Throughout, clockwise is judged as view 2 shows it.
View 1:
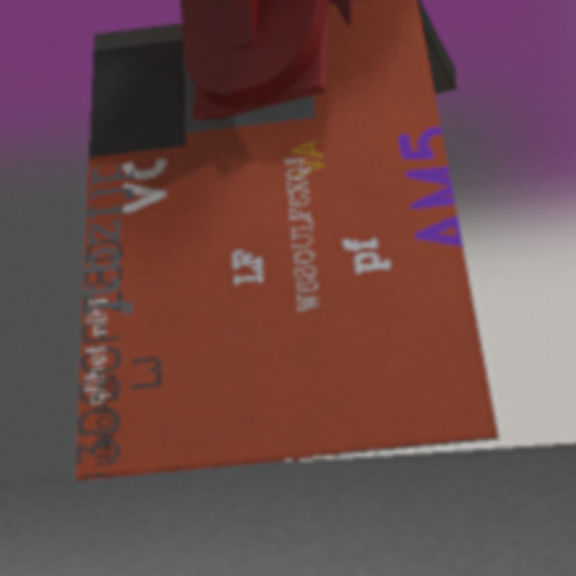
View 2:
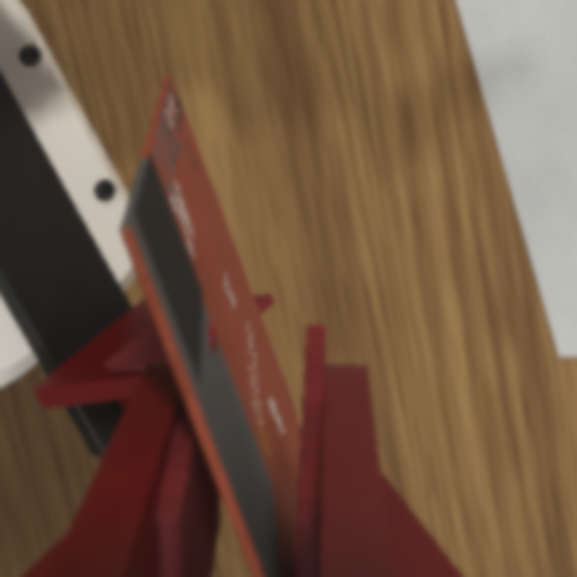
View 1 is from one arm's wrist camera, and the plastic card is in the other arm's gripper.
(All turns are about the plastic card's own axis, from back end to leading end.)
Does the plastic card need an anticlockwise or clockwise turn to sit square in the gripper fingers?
clockwise
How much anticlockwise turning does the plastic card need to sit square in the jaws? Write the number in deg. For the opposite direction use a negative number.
-20
